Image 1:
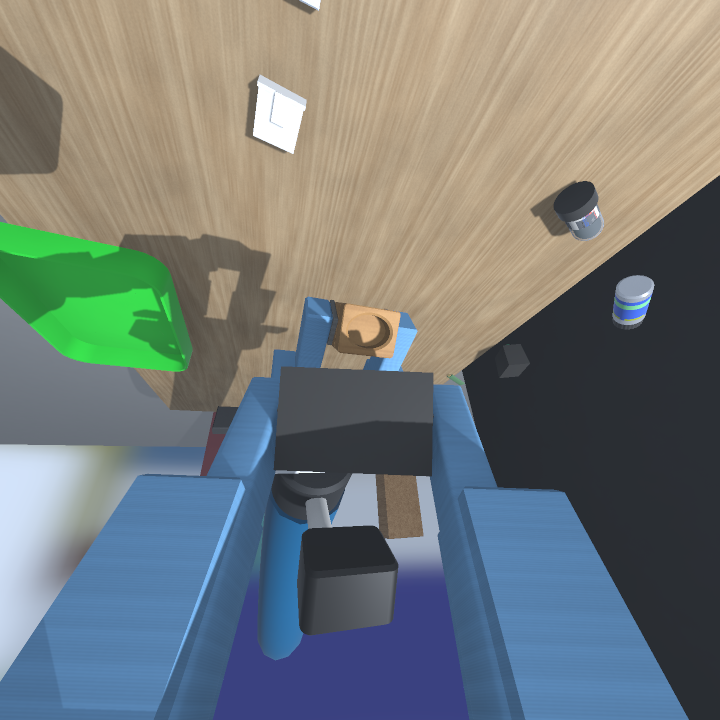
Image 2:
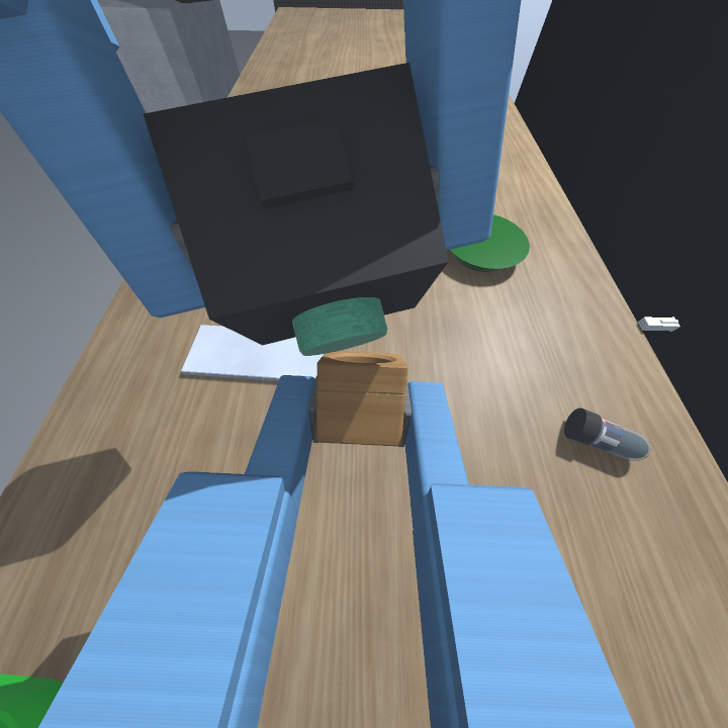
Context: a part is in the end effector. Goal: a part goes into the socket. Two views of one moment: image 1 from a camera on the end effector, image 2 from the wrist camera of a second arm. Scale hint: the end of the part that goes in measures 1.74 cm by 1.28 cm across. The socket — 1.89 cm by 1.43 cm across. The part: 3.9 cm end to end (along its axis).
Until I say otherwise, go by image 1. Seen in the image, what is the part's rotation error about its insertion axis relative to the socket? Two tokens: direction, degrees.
anticlockwise 4

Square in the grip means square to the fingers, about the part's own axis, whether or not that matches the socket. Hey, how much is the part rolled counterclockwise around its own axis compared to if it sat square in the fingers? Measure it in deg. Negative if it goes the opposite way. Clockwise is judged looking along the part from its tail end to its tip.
0

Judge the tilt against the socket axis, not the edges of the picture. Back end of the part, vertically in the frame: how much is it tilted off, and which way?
19°, up

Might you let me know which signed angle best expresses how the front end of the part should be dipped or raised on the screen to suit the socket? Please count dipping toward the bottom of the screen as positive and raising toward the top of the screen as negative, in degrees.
-19°

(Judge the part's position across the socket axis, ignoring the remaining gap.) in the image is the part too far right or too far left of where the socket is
too far left

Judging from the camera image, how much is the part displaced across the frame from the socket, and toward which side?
8.7 mm toward the left

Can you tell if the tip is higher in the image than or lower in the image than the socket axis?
lower
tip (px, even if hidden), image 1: (355, 409)
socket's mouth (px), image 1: (370, 332)
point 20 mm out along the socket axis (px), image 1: (387, 339)
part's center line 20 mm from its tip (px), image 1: (355, 414)
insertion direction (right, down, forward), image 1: [-0.28, -0.22, 0.94]
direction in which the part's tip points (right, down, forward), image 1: [-0.01, 0.10, 0.99]
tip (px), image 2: (345, 344)
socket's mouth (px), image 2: (362, 357)
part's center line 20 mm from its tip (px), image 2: (320, 247)
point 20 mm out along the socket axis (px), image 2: (366, 290)
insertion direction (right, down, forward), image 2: [-0.05, 0.98, 0.21]
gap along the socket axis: 8.3 mm
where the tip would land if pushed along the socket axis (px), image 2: (343, 385)
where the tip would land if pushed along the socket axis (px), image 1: (350, 402)

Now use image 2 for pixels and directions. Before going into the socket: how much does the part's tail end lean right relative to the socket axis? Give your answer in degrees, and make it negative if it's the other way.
-17

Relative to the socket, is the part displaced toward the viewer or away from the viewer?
Toward the viewer
